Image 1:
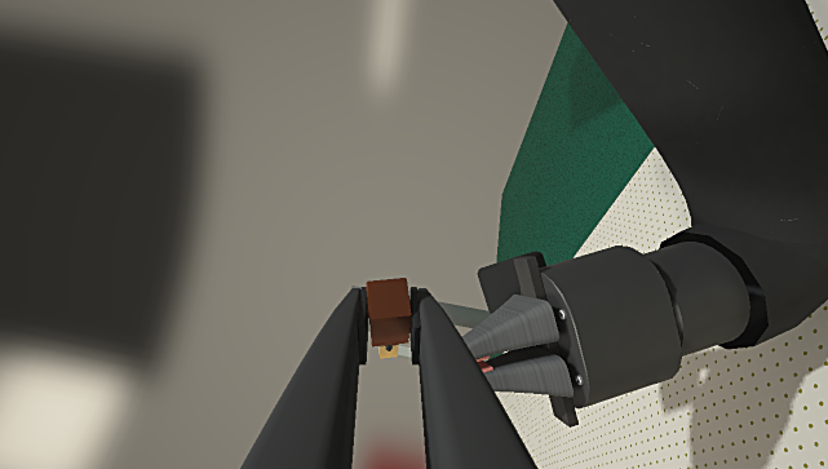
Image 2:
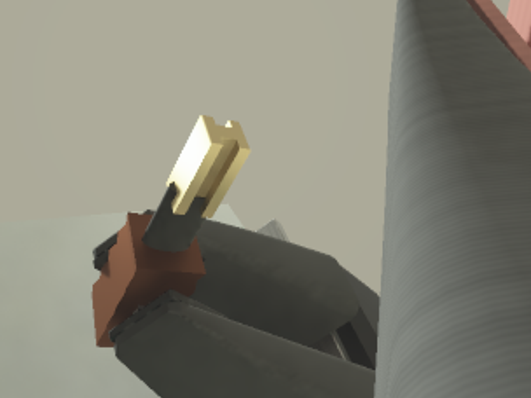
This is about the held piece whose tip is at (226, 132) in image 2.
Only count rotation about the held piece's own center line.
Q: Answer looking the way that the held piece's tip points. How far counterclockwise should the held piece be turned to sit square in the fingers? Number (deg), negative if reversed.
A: -6
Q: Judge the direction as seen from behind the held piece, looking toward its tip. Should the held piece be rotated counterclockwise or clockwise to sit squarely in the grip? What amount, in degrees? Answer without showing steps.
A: 6° clockwise
